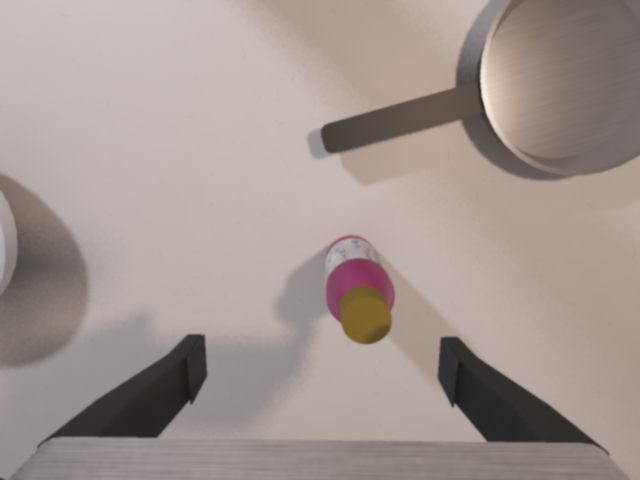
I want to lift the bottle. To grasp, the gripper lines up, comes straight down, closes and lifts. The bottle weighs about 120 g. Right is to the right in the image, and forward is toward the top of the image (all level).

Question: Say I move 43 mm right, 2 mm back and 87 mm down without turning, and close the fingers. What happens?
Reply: It's held firmly, and lifts cleanly.
